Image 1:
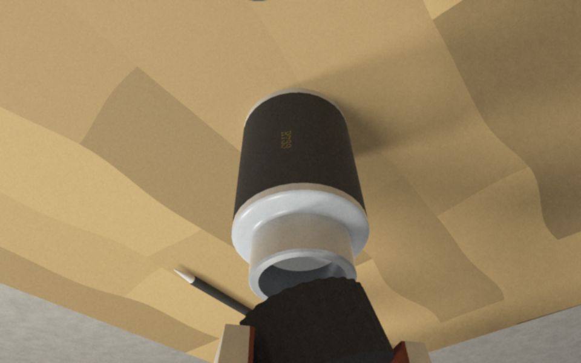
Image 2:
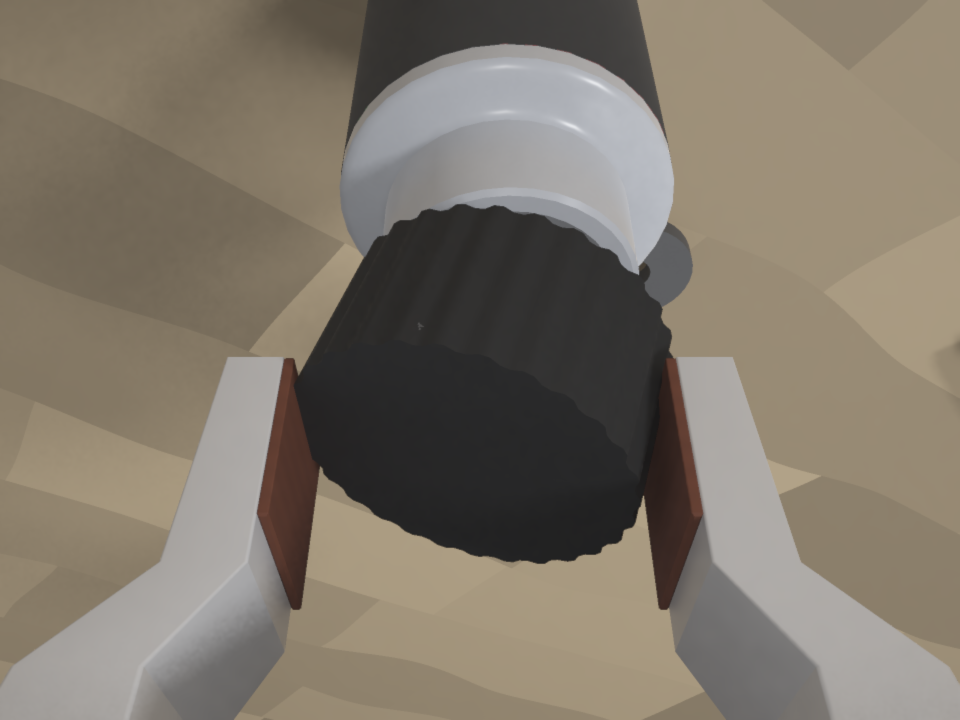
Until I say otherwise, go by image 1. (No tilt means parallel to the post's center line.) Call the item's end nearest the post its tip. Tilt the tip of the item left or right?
Right
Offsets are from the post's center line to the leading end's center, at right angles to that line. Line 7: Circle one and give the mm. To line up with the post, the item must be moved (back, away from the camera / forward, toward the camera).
Forward, toward the camera, 2.4 mm
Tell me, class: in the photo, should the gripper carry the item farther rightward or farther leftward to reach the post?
It should carry it farther rightward.
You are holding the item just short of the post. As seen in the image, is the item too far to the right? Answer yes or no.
No
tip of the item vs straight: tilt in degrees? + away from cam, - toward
-5°
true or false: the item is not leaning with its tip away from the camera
true
